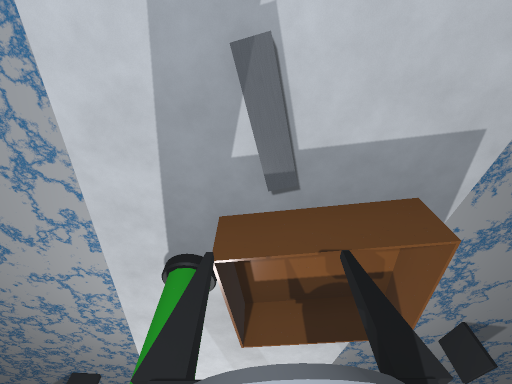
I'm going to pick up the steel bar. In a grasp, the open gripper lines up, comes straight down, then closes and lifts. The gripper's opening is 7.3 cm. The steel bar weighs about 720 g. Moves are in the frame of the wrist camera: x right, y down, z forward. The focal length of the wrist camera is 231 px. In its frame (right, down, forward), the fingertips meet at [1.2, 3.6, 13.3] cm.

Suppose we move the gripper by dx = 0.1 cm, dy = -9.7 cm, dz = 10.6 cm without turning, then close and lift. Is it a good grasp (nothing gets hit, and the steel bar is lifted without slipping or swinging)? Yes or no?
No

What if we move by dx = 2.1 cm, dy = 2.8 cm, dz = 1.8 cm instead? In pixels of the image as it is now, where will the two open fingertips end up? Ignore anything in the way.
[251, 289] and [363, 288]

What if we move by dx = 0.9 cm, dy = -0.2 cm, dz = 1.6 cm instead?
[231, 244] and [344, 243]
